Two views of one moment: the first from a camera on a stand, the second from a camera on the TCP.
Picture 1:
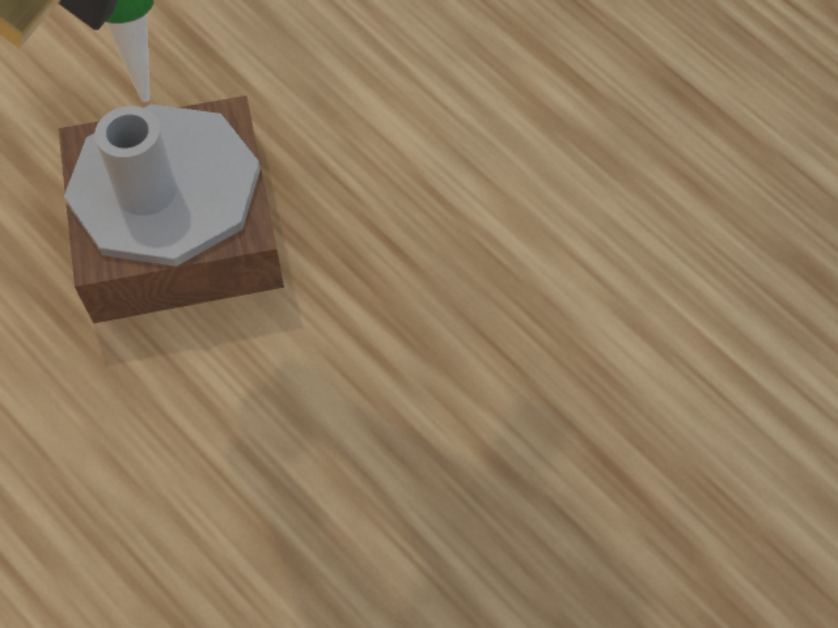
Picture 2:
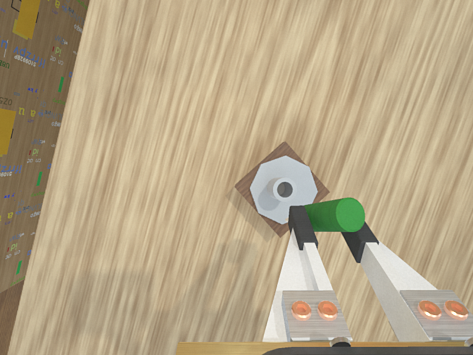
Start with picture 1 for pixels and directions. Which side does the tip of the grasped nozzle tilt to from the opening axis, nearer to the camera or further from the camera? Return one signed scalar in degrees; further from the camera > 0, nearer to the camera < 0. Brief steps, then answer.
If it were straight, the grasped nozzle would be seen about 41° from end-on
It's seen about 58° from end-on
Its back end leans 58 - 41 = 17° further from the camera, so its tip points nearer to the camera
Answer: -17

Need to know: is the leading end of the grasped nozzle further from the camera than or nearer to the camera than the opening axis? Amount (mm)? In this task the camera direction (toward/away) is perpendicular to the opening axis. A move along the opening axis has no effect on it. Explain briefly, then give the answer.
Picture 1: tip at (145,99), opening at (127,131)
Picture 2: tip at (286,219), opening at (284,189)
Let g be the gap along the axis, d the offset away from picture 1's camera, and s the offset to the right in picture 1
s ≈ 7.0 mm
In picture 1 it looks 6.4 mm out along the axis: 0.64 g + 0.77 d - 0.01 s = 6.4
In picture 2 it looks 18.7 mm across the axis (down is positive): -0.87 d + 0.5 s = 18.7
Solving: g = 31.1 mm, d = -17.5 mm
Answer: Nearer, 17.5 mm
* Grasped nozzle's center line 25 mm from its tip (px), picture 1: (124,12)
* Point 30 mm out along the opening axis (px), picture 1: (104,59)
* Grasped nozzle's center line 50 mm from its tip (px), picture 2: (334,215)
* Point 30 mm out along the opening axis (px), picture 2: (295,191)
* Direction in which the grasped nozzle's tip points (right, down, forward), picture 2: [-0.28, 0.18, 0.94]
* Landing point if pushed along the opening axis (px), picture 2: (276,213)
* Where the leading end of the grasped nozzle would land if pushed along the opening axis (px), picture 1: (166,172)
